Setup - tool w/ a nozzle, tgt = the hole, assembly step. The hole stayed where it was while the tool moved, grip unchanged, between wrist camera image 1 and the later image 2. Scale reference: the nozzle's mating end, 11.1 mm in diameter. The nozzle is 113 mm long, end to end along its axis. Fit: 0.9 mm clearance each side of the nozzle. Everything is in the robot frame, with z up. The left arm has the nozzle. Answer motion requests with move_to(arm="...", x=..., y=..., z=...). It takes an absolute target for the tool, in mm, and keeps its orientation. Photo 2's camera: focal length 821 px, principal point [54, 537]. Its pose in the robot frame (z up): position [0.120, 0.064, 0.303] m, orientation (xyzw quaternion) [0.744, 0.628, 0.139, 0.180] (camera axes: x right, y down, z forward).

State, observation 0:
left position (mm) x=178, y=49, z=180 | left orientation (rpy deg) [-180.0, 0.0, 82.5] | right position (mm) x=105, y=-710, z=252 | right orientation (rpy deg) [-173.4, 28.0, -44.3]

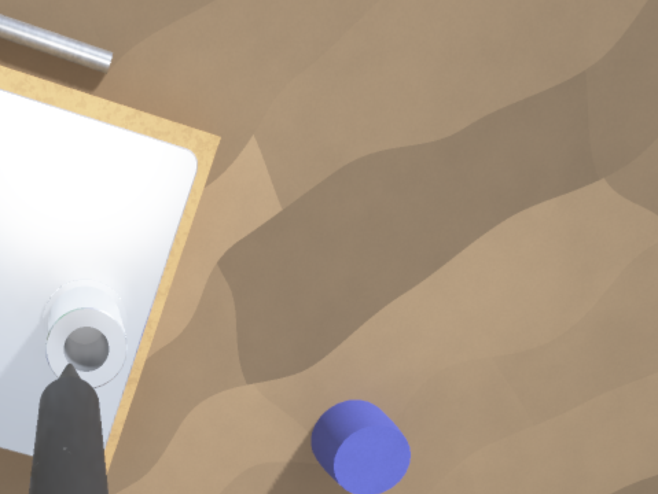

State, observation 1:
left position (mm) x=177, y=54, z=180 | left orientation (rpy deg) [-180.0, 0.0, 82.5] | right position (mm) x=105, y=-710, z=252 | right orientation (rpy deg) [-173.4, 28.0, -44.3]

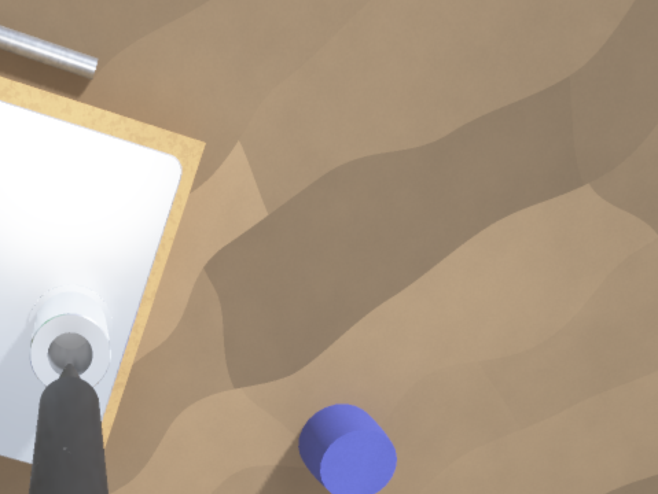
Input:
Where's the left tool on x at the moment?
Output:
177
